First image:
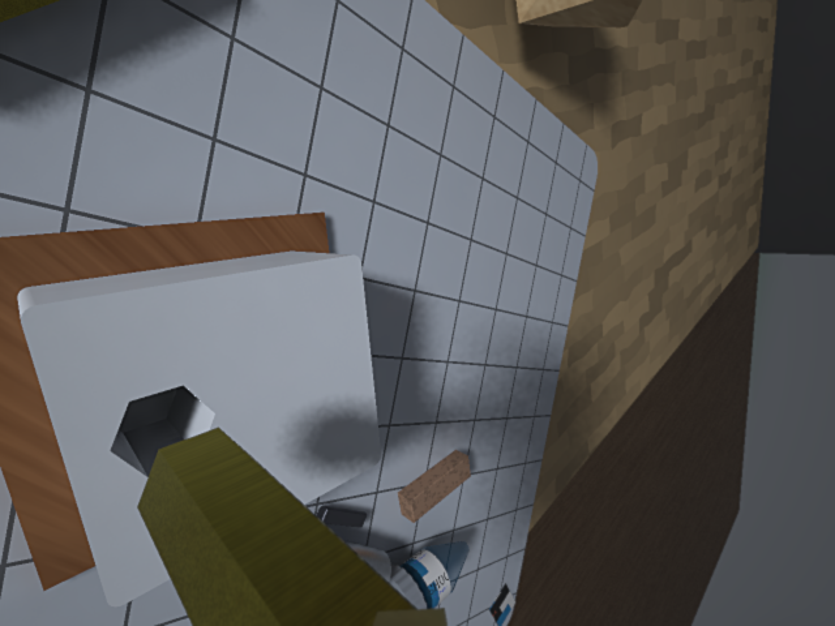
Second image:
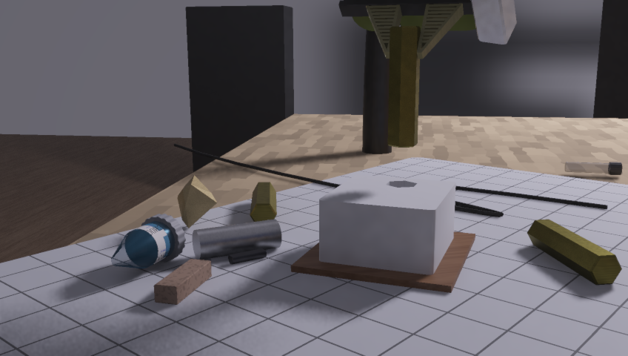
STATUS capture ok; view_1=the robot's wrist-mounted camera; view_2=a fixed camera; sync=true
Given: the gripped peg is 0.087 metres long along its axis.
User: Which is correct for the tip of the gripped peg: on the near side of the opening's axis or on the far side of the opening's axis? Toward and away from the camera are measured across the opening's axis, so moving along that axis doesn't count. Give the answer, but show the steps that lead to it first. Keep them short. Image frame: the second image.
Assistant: The second image: tip at [402, 145], opening at [401, 184]
The first image: tip at [197, 477], opening at [166, 431]
Let g be the gap along the axis, d the offset away from the second image's camera, and s the offset to the right in the second image
s ≈ 0.2 mm
In the second image it looks 28.7 mm out along the axis: 0.98 g + 0.22 d = 28.7
In the first image it looks -0.8 mm across the axis (right is positive): -0.99 d + 0.12 s = -0.8
Solving: g = 29.1 mm, d = 0.8 mm
Final answer: Far side
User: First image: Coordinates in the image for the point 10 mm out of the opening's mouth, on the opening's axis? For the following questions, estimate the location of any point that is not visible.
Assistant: [176, 444]
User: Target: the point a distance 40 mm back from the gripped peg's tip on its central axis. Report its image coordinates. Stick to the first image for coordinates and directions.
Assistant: [282, 587]
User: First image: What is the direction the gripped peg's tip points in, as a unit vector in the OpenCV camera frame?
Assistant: [-0.68, -0.14, 0.72]
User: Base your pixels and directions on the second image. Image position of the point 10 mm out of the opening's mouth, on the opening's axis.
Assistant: [401, 171]
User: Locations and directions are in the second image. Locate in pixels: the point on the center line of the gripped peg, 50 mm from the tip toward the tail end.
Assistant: [404, 77]
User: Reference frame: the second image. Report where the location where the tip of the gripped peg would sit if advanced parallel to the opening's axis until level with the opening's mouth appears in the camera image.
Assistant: [401, 183]
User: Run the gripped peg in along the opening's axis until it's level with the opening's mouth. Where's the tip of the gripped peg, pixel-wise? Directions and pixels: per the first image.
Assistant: [162, 432]
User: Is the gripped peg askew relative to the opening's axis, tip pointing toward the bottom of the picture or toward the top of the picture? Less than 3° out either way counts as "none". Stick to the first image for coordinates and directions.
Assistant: none
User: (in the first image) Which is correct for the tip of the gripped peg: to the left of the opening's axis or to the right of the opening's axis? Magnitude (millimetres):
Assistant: Left, 0.9 mm
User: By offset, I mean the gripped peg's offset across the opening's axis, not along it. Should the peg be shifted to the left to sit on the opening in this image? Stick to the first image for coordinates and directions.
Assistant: No
